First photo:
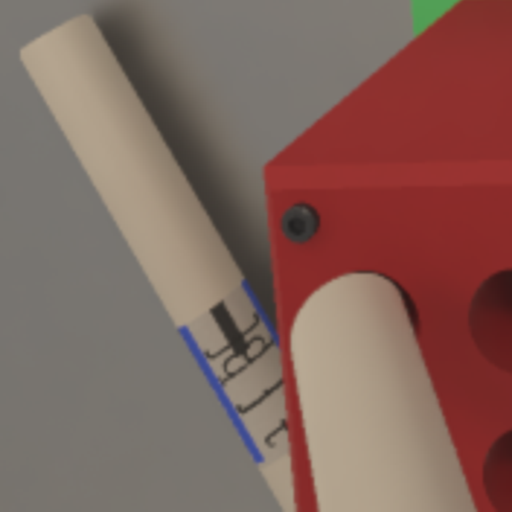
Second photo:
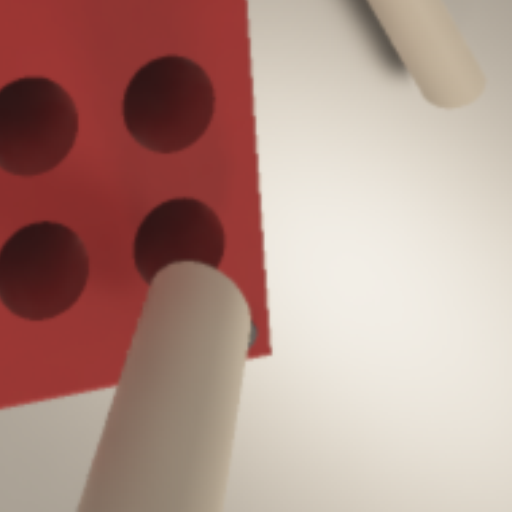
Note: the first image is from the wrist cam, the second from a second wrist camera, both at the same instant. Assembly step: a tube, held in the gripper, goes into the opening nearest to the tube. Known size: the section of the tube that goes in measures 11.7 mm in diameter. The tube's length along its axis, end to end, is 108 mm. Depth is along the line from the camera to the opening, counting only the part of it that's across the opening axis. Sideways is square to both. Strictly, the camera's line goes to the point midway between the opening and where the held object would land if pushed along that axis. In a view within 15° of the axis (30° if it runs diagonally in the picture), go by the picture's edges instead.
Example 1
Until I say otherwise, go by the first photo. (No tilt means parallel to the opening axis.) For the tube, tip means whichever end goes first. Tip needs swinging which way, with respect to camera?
Toward the camera.
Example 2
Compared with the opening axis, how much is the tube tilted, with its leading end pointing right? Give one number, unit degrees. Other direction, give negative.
-26
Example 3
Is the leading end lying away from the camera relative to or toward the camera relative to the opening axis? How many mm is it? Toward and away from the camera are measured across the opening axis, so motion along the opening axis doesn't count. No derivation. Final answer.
3.5 mm toward
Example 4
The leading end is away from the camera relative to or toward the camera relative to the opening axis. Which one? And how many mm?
3.5 mm toward
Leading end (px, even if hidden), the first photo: (347, 323)
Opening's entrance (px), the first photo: (369, 323)
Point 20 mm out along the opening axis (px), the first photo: (273, 446)
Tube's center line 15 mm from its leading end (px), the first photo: (368, 404)
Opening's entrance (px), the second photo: (179, 246)
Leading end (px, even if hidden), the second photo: (199, 307)
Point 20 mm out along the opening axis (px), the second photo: (268, 341)
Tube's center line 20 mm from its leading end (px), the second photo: (174, 409)
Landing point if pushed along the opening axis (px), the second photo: (173, 277)
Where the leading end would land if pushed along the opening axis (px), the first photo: (374, 289)
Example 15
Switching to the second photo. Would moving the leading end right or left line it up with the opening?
Right
